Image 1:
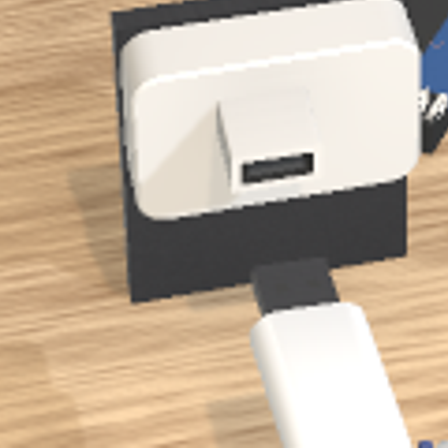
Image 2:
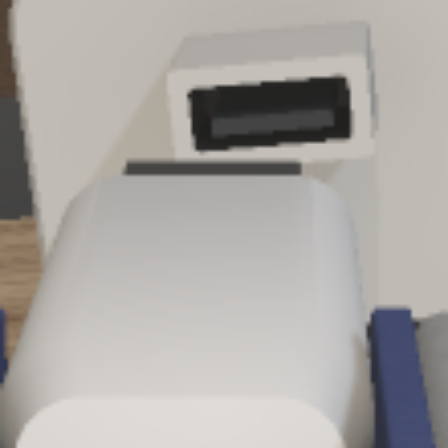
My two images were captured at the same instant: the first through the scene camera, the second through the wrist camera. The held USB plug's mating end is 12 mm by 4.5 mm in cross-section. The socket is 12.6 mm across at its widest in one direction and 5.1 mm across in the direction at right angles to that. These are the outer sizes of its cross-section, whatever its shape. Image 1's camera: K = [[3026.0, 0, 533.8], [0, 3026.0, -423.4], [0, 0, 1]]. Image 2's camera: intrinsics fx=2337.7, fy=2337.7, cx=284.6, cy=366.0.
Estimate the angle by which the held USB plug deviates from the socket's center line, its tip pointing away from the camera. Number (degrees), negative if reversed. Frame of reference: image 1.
0.1
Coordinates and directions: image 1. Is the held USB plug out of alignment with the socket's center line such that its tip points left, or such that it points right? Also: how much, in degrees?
left, 3.0°
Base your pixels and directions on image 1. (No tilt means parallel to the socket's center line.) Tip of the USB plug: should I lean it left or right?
Right.
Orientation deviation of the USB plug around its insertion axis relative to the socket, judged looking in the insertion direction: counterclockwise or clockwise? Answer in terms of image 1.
clockwise
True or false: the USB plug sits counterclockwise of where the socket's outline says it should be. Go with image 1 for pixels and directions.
False.
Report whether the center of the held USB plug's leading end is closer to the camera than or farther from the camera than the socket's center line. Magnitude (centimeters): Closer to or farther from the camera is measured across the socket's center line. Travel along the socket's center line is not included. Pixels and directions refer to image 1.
closer, 0.05 cm
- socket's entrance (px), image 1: (277, 168)
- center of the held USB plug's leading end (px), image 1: (287, 270)
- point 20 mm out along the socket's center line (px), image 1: (300, 255)
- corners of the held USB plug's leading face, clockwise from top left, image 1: (252, 265), (324, 255), (322, 275), (250, 285)
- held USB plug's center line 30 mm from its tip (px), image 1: (334, 409)
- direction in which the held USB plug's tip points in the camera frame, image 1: [-0.31, -0.53, 0.79]
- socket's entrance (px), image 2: (270, 114)
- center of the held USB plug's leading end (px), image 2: (213, 191)
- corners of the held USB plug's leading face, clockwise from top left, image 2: (126, 159), (300, 159), (300, 222), (127, 222)
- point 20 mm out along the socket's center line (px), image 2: (254, 178)
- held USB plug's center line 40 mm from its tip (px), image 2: (191, 373)
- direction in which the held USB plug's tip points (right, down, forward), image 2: [0.00, -0.31, 0.95]
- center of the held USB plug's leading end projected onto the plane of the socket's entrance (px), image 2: (236, 115)
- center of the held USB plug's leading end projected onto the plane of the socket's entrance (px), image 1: (261, 170)
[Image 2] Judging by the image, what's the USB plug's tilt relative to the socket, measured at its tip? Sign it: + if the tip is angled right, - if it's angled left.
-2.9°
